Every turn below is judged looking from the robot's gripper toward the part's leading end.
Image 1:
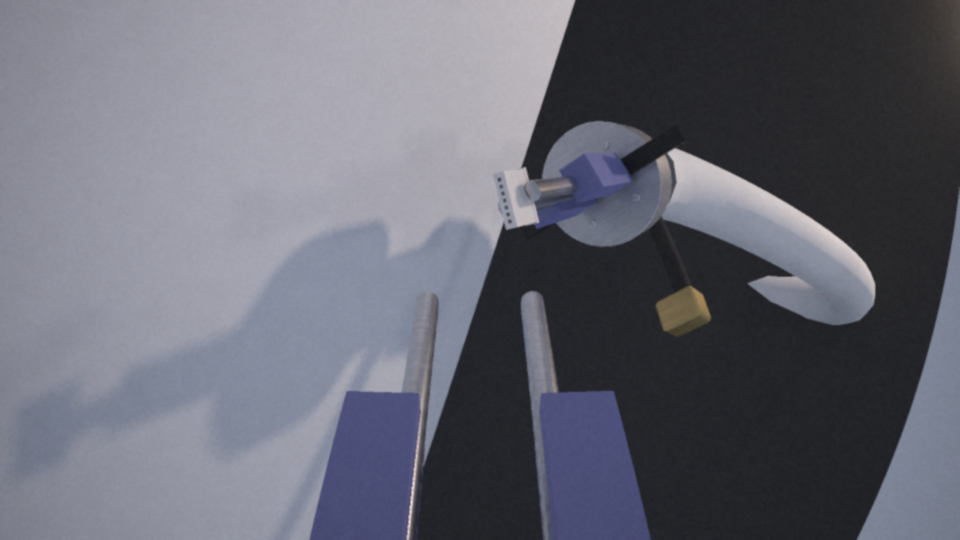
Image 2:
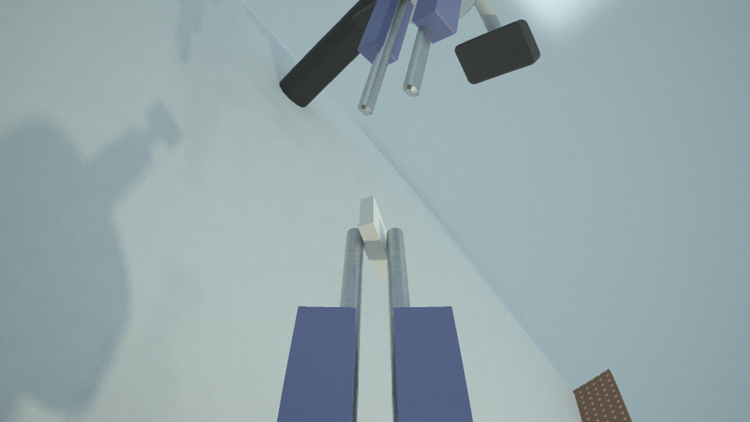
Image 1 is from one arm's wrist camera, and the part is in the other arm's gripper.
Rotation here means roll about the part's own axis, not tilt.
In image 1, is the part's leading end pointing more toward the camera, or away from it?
toward
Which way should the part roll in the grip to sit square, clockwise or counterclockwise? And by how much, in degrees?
18 deg clockwise
